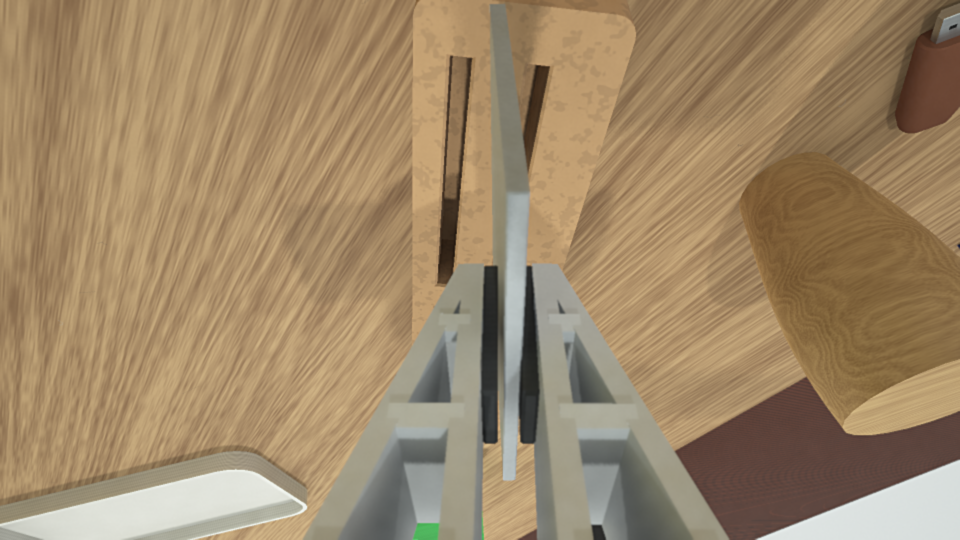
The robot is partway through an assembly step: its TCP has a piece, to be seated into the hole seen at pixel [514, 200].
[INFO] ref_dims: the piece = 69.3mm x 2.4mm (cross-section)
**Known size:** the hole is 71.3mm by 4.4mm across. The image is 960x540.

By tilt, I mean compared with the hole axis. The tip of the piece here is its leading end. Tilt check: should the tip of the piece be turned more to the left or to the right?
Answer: right
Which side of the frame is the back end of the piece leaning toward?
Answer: Right
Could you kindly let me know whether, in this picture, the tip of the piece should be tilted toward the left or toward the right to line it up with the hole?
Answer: The tip should be tilted toward the right.
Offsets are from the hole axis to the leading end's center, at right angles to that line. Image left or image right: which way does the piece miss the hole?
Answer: Image left
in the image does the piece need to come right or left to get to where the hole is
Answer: right
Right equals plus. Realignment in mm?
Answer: 3.6 mm
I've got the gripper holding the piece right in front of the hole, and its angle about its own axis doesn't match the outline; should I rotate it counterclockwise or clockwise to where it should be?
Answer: Rotate it 7° clockwise.
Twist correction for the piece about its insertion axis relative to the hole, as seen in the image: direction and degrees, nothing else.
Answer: clockwise 7°
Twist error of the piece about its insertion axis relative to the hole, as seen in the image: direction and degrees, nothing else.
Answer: counterclockwise 7°
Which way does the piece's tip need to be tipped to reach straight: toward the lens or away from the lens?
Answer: Toward the lens, by 3°.
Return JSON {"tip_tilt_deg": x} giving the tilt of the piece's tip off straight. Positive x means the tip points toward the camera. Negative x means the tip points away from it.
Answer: {"tip_tilt_deg": -3}
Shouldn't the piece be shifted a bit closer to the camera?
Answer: No
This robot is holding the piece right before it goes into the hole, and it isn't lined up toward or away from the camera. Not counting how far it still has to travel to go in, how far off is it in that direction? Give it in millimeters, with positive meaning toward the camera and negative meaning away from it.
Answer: +20.0 mm
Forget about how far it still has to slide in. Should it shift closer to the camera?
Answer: No
